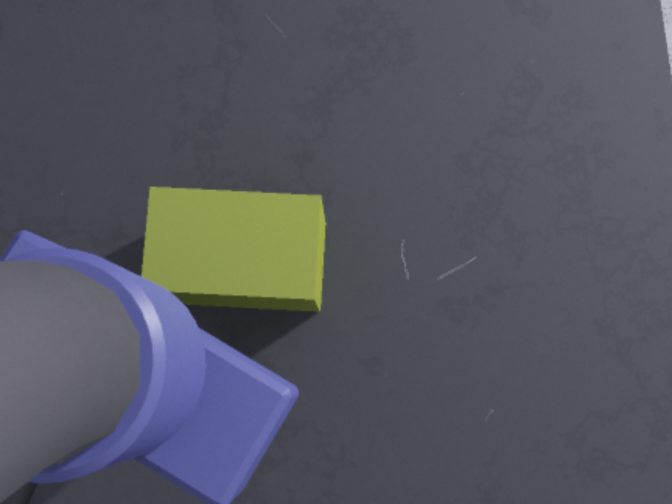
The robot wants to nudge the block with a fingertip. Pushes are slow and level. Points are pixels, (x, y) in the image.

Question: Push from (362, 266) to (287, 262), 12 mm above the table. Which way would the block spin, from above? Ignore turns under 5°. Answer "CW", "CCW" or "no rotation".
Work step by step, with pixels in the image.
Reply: In the image, it goes mostly left.
The center of mass is at (241, 253). Projected to the push's height, it's at (247, 260).
The push's line passes through the center of mass.
Pushing left, through the center of mass, slides it with almost no turn.
Answer: no rotation
